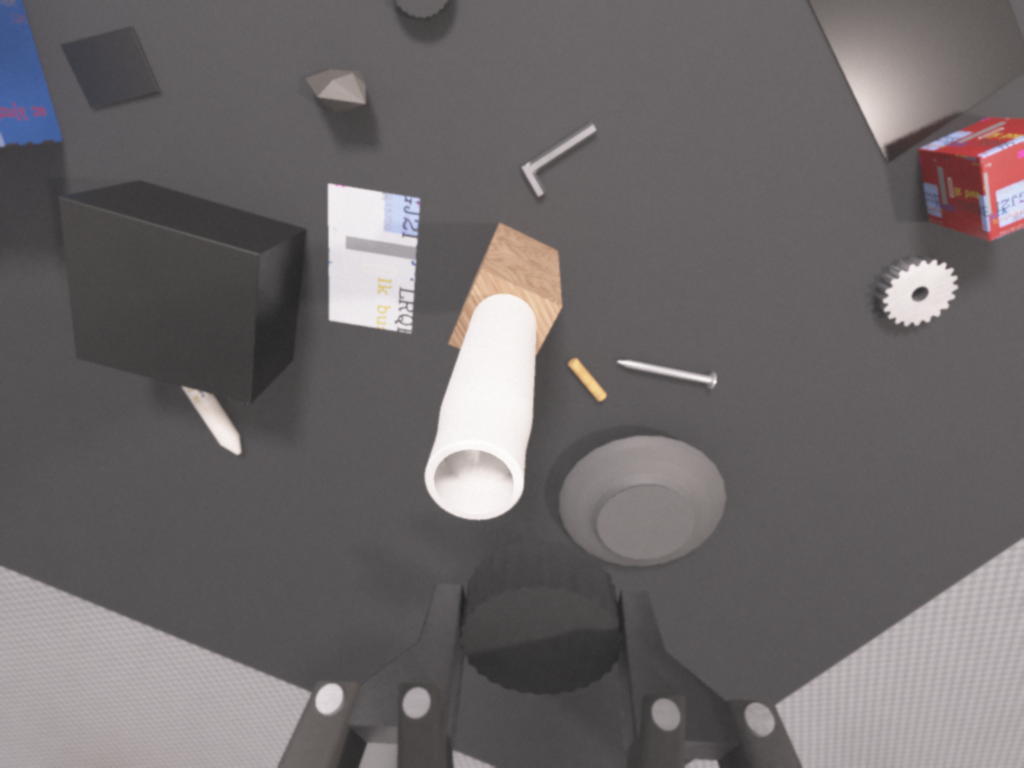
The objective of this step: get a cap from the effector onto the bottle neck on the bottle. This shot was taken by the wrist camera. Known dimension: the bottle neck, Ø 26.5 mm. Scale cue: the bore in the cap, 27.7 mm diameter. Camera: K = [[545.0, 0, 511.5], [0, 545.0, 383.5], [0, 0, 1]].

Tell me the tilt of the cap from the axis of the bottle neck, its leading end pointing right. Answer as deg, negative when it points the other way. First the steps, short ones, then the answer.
Leading end at (540, 595)
10 mm back along its center line: (540, 636)
If it were straight, that would be at (540, 636)
The difference has a component of 0.4 px right
At about 5.05 px/mm, that's 0.4 / 5.05 = 0.1 mm
Its rear end leans asin(0.1 / 10) = 1° that way, so its leading end points left
Answer: -1
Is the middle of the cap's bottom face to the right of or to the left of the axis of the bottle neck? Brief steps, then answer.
Leading end at (540, 595), bottle neck at (473, 482)
Gap along the axis ≈ 33.7 mm
Pushed straight on, it lands at (542, 494)
Its miss has a component of 69.1 px right
Scale that way ≈ 3.72 px/mm
Offset = 69.1 / 3.72 = 18.6 mm
Answer: Right
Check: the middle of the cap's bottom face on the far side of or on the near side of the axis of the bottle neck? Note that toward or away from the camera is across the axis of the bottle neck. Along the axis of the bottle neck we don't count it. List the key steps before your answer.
Leading end at (540, 595), bottle neck at (473, 482)
Gap along the axis ≈ 33.7 mm
Pushed straight on, it lands at (542, 494)
Its miss has a component of 4.8 px to the far side
Scale that way ≈ 2.96 px/mm
Offset = 4.8 / 2.96 = 1.6 mm
Answer: Far side
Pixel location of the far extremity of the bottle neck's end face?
(471, 518)
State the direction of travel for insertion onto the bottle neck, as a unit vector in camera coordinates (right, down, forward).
[0.06, -0.46, 0.88]
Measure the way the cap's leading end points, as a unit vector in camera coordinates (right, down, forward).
[0.05, -0.46, 0.89]
